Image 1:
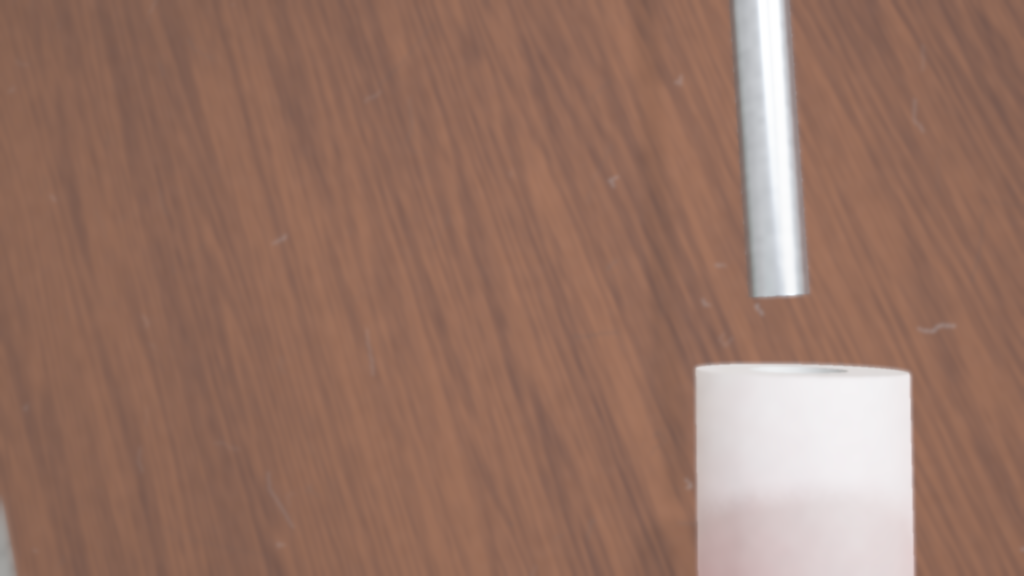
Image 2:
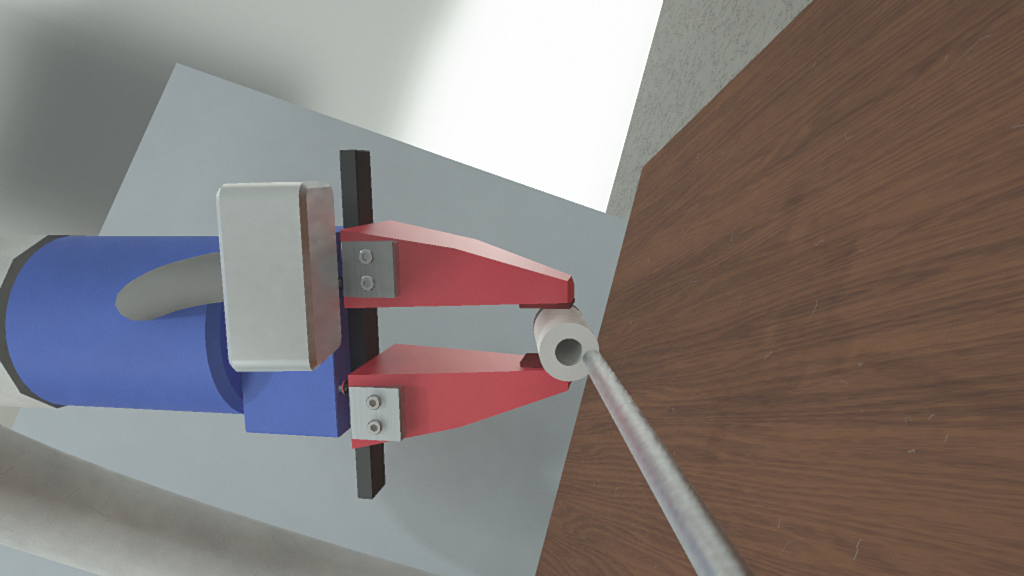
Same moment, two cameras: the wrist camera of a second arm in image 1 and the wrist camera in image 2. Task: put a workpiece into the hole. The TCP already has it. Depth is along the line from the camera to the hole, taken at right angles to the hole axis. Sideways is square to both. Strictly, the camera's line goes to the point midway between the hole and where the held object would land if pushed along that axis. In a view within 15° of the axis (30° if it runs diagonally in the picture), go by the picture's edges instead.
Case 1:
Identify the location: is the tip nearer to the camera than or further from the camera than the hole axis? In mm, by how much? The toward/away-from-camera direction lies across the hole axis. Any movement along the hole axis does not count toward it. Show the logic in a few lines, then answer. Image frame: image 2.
Image 2: tip at (592, 359), hole at (569, 352)
Image 1: tip at (778, 295), hole at (797, 369)
Let g be the gap along the axis, d the offset away from image 2's camera, and s the offset to the right in image 2
s ≈ 5.1 mm
In image 2 it looks 4.2 mm out along the axis: 0.26 g + 0.96 d - 0.04 s = 4.2
In image 1 it looks 7.0 mm out along the axis: 1.0 g + 0.05 d + 0.05 s = 7.0
Solving: g = 6.6 mm, d = 2.8 mm
Answer: Further, 2.8 mm
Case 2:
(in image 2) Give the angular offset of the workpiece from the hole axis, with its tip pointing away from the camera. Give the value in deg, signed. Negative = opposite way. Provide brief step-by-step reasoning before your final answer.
If it were straight, the workpiece would be seen about 16° from end-on
It's seen about 14° from end-on
Its tail end leans 16 - 14 = 2° nearer to the camera, so its tip points further from the camera
Answer: 2
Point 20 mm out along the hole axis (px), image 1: (793, 141)
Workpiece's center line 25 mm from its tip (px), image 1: (761, 37)
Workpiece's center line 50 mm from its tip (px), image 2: (622, 408)
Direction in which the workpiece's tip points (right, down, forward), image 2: [-0.02, -0.10, 0.99]
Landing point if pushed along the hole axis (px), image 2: (589, 353)
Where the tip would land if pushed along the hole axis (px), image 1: (779, 365)
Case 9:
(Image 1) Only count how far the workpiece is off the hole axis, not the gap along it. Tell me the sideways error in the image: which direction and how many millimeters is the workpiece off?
Left, 1.5 mm
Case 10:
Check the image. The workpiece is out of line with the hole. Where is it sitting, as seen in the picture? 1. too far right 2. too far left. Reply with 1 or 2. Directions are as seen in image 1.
2
